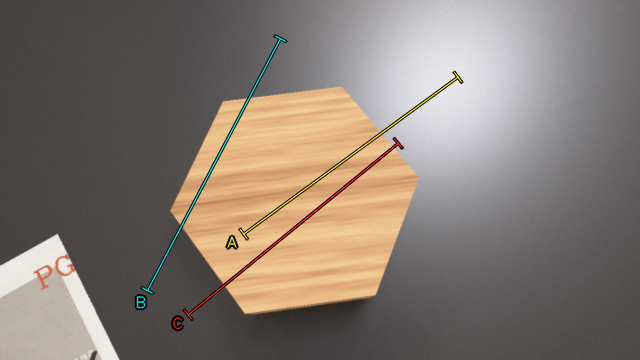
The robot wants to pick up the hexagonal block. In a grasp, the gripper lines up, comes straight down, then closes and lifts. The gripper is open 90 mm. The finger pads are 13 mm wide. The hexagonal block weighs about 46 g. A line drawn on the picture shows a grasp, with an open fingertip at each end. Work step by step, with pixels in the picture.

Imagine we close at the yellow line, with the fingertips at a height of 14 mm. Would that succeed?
Open fingertips: [243, 234] and [457, 77]
Way in: a finger hits the hexagonal block at [229, 217].
Answer: No
